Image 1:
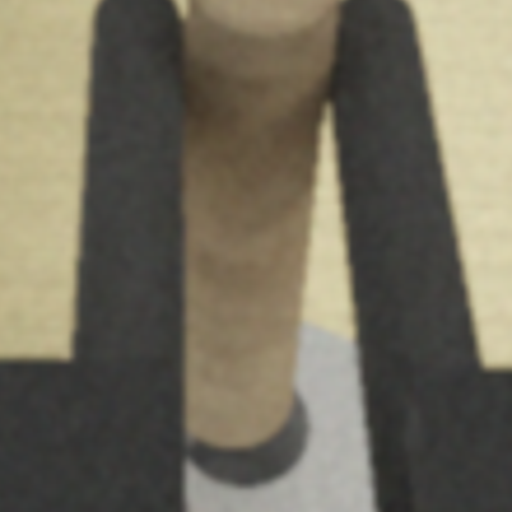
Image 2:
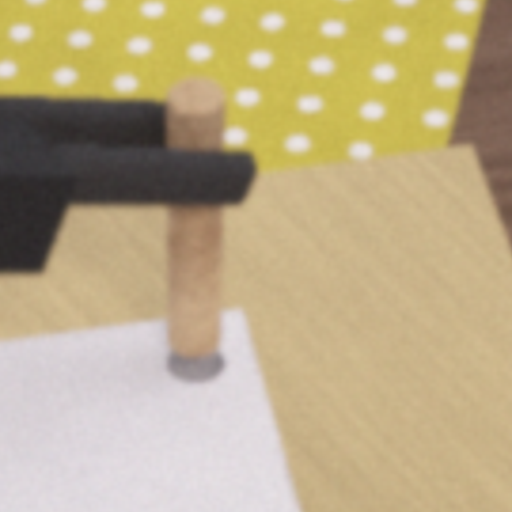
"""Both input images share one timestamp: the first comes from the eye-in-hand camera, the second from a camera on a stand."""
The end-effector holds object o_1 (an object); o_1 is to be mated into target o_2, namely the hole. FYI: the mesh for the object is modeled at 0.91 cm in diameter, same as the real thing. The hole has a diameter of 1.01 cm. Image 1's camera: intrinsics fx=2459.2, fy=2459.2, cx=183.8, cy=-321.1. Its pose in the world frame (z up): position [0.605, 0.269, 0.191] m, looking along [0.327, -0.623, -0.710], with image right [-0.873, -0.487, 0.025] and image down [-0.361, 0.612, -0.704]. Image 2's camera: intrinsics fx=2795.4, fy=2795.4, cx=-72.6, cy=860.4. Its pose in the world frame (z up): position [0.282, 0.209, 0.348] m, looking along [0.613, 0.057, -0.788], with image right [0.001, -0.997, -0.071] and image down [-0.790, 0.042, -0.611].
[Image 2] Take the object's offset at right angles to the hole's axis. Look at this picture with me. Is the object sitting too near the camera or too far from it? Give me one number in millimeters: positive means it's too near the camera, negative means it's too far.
-1 mm
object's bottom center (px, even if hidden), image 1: (231, 393)
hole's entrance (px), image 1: (243, 424)
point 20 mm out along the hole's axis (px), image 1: (255, 283)
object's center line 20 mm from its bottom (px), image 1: (242, 246)
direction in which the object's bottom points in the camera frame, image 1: [-0.03, 0.70, 0.71]
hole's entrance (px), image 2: (195, 363)
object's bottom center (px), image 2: (194, 341)
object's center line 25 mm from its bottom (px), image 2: (195, 224)
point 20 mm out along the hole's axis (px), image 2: (196, 272)
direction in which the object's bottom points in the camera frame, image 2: [0.07, 0.61, 0.79]
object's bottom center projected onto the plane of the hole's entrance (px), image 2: (194, 359)
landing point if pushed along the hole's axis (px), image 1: (229, 419)
